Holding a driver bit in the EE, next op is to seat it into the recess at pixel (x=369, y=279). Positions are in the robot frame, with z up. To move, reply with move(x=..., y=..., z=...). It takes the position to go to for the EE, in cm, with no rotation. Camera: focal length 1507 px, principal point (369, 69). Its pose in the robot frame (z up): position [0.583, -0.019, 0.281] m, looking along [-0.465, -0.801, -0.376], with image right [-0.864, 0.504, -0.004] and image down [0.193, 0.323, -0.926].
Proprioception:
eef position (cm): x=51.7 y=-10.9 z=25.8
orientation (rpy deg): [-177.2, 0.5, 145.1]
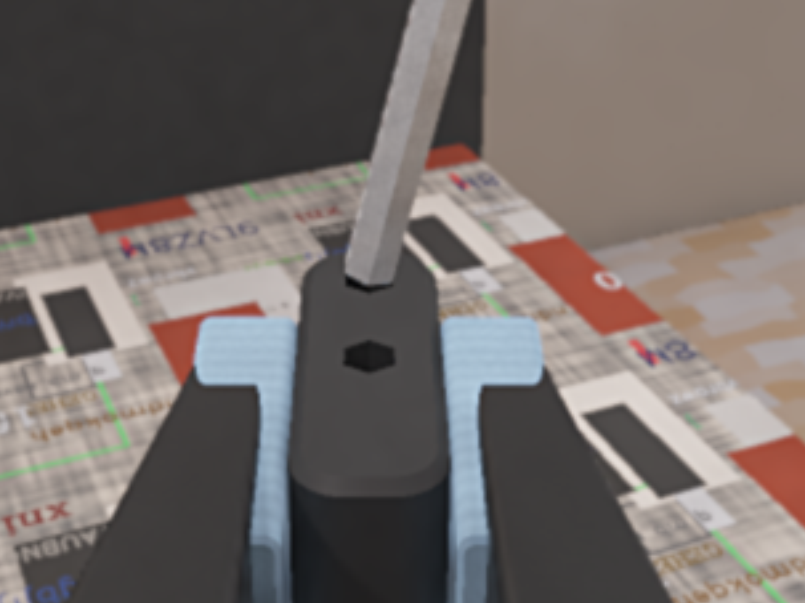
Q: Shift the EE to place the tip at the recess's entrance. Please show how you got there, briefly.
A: Now at x=51.7 y=-10.9 z=25.8
Move by x=-1.0 y=-1.7 z=-1.2
x: 51.7 - 1.0 = 50.7
y: -10.9 - 1.7 = -12.6
z: 25.8 - 1.2 = 24.6
Answer: move(x=50.7, y=-12.6, z=24.6)
